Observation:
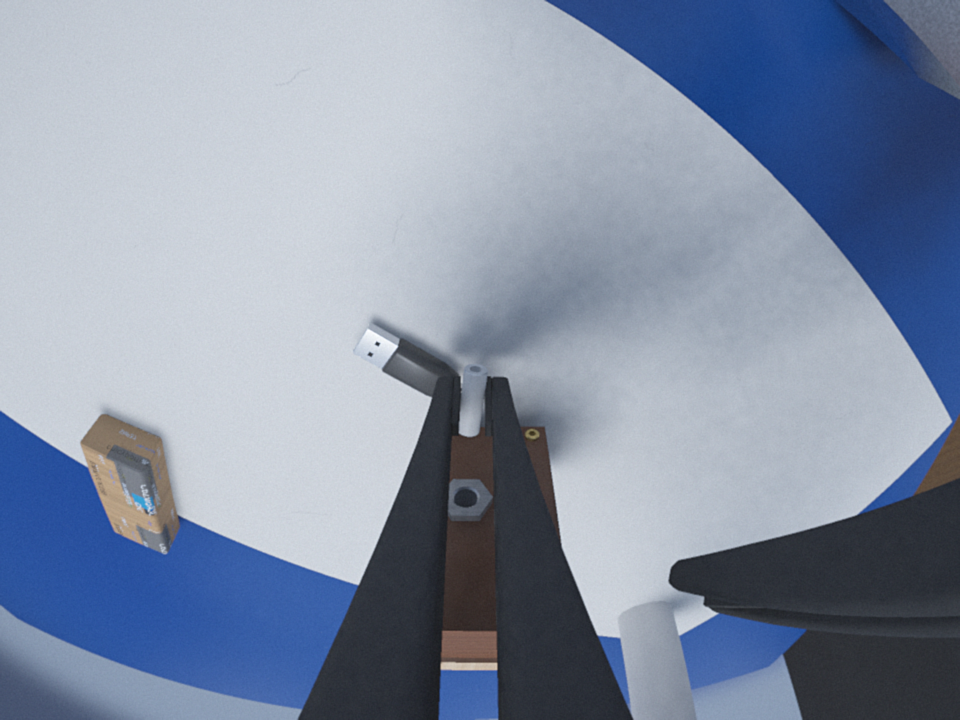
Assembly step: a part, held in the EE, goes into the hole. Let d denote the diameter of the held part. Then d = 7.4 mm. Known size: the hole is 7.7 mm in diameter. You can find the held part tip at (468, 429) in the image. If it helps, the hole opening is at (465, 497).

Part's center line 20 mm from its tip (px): (474, 378)
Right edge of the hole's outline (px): (477, 496)
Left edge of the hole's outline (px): (453, 497)
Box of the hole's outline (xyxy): [453, 487, 477, 506]
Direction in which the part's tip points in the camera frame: [-0.11, 0.88, 0.46]
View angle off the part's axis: 54.0°
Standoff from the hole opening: 12.1 mm
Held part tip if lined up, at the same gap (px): (464, 472)
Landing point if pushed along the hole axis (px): (468, 454)
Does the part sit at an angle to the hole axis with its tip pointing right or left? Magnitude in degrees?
Left, 6.9°
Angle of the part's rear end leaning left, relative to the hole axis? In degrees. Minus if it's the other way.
-6.9
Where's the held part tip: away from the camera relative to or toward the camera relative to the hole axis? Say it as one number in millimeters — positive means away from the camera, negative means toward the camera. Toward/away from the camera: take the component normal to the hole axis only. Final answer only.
19.0
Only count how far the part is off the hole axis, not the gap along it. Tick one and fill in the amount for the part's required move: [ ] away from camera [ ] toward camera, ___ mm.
Toward camera, 19.0 mm
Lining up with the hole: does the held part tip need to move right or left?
Left
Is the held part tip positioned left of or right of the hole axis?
Right
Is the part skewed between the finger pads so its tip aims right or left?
Left
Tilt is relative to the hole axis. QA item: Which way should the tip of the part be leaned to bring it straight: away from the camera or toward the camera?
The tip should be leaned 7.3° away from the camera.
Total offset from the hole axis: 19.0 mm
